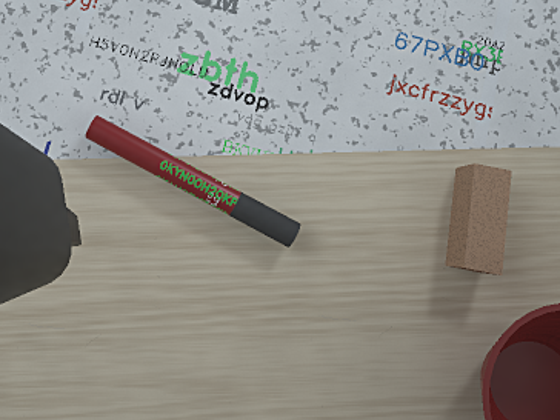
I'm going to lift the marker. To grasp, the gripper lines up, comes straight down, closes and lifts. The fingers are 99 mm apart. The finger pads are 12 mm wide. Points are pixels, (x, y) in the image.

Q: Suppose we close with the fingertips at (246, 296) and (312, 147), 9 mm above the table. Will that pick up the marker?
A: Yes.
